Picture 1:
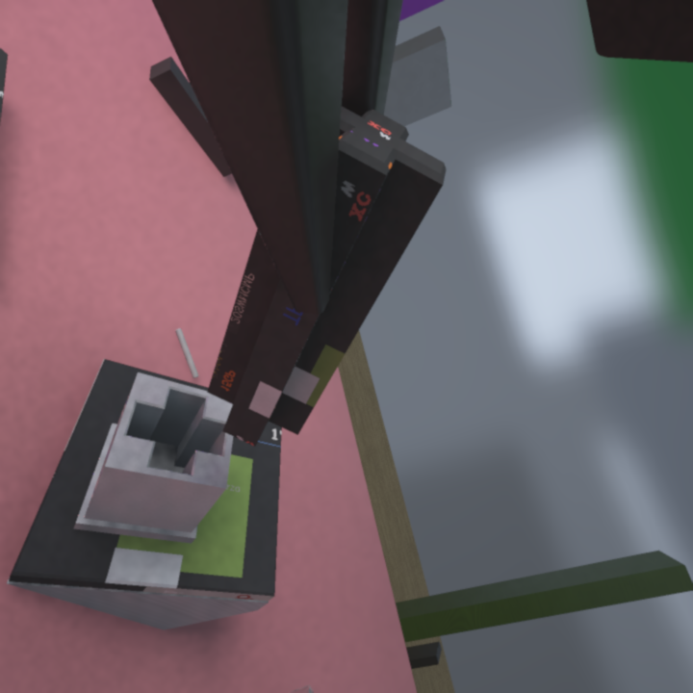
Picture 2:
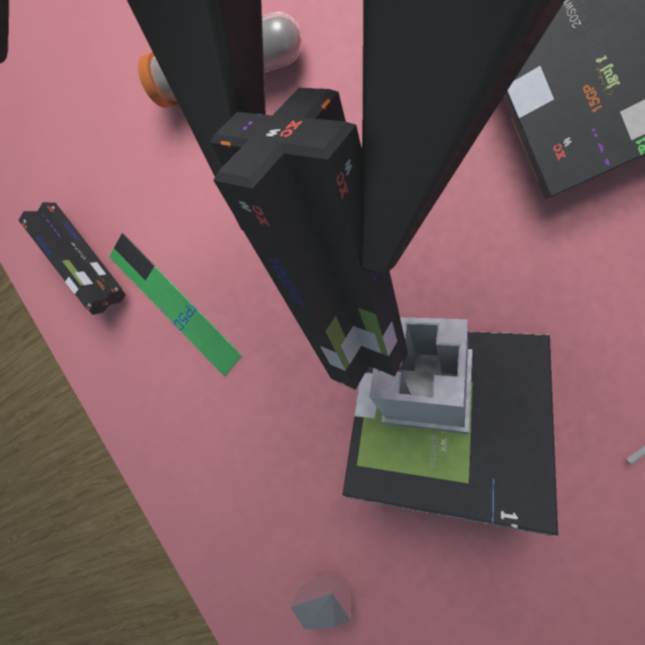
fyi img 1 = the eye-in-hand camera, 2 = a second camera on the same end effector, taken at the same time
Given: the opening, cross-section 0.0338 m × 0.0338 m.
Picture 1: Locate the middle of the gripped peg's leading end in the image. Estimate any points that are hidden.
(258, 404)
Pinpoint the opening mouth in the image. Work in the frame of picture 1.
(180, 428)
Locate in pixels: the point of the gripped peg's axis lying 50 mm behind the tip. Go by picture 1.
(313, 280)
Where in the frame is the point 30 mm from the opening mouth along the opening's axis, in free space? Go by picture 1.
(206, 381)
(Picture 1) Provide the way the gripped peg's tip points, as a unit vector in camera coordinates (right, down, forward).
[-0.40, 0.67, 0.62]
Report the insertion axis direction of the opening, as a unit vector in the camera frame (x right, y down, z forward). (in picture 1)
[-0.52, 0.63, 0.57]
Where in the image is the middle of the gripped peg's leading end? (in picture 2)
(364, 351)
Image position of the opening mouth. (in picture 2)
(418, 358)
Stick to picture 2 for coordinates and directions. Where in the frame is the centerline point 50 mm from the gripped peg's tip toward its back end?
(326, 256)
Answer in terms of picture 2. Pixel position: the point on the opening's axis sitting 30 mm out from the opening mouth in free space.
(410, 330)
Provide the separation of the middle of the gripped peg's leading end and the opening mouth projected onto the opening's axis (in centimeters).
4.20 cm
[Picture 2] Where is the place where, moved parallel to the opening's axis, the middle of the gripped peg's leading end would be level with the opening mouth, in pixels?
(385, 386)
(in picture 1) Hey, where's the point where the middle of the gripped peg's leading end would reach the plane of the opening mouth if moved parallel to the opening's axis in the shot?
(213, 468)
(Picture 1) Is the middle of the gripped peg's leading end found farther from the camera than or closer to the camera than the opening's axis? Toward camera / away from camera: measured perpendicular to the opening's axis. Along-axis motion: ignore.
closer
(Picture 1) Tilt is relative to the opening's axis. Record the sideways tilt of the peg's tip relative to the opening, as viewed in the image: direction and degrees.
Right, 7.6°
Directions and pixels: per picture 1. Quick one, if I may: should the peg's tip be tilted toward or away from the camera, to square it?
Toward
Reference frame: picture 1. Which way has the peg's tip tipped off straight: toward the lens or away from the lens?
Away from the lens, by 2.2°.
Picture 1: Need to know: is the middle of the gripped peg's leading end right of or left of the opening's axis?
right
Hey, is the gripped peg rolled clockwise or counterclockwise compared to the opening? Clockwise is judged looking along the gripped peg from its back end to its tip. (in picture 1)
clockwise
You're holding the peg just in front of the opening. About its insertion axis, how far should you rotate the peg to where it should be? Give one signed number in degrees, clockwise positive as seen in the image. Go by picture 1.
-19.1°
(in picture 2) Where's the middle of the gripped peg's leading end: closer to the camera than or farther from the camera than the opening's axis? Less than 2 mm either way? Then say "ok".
closer
